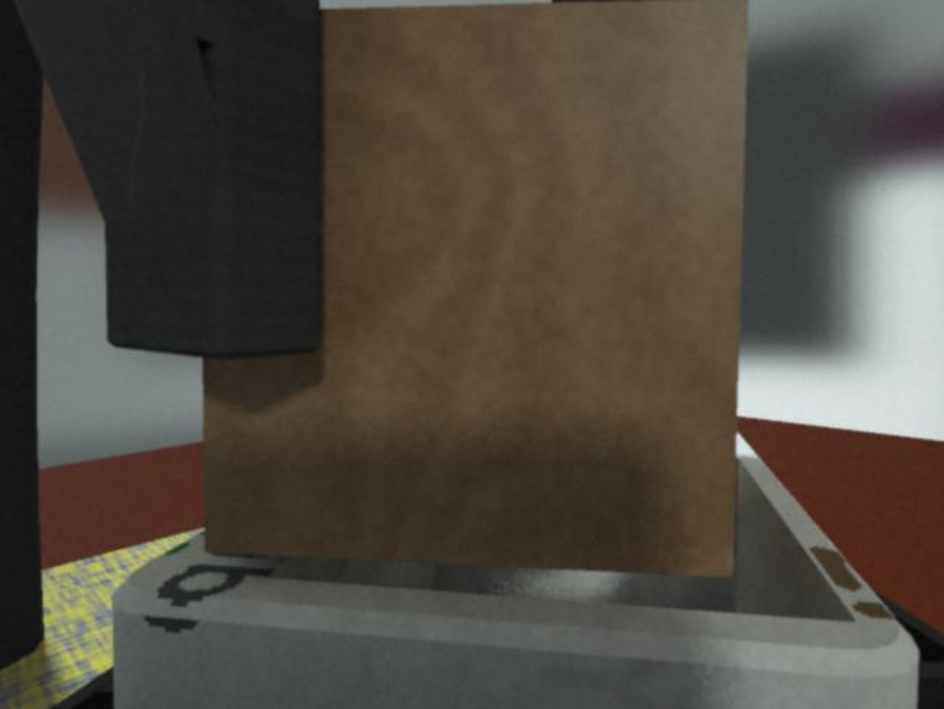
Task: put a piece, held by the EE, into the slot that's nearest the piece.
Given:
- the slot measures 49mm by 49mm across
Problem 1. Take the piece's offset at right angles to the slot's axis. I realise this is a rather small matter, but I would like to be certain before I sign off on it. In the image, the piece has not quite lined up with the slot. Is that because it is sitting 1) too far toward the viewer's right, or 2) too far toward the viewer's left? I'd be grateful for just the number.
2
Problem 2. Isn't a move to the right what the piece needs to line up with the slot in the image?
Yes
